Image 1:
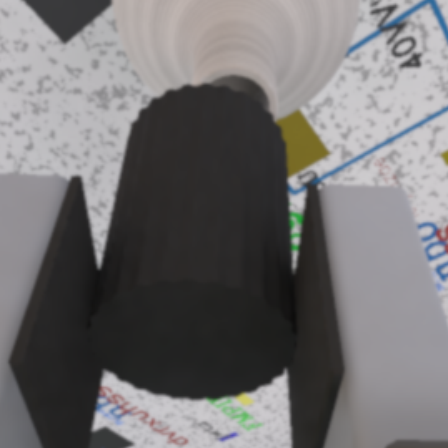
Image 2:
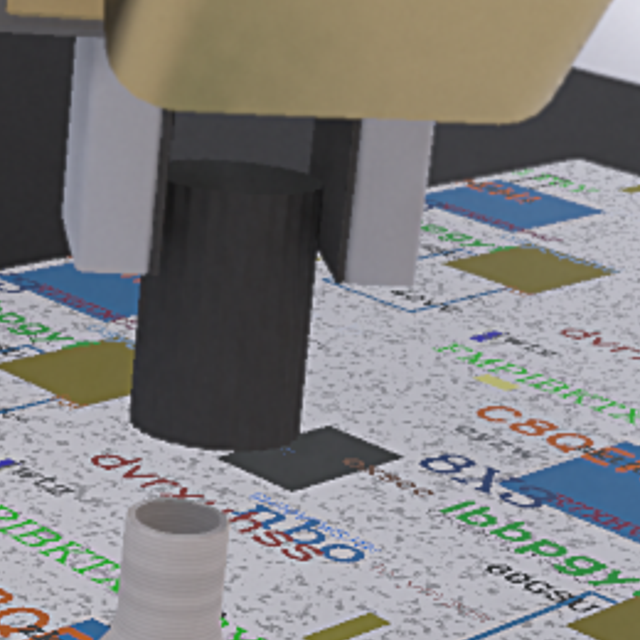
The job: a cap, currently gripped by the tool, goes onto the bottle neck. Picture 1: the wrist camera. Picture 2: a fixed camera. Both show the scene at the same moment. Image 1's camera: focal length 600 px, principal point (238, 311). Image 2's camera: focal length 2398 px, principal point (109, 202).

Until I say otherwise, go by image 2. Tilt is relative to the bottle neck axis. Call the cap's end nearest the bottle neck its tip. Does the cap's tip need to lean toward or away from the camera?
It needs to lean away from the camera.
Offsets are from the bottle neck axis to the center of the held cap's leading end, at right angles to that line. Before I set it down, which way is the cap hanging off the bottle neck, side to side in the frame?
Right
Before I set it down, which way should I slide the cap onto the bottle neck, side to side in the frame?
Left
